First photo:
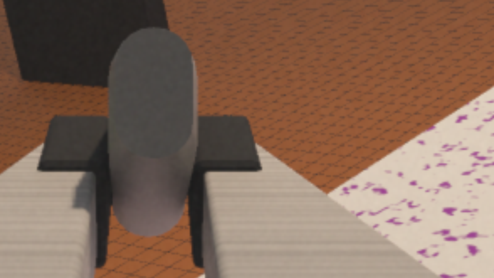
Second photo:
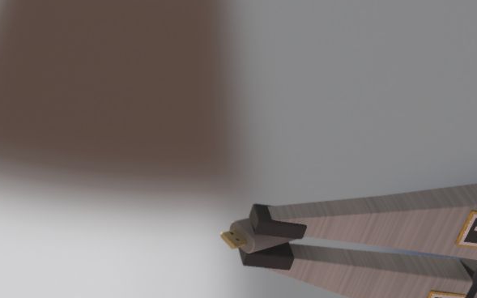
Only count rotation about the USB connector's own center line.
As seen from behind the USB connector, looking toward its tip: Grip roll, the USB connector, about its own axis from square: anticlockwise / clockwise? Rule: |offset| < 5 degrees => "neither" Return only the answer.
neither
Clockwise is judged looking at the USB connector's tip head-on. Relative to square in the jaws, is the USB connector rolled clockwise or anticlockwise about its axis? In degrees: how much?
0.0 degrees
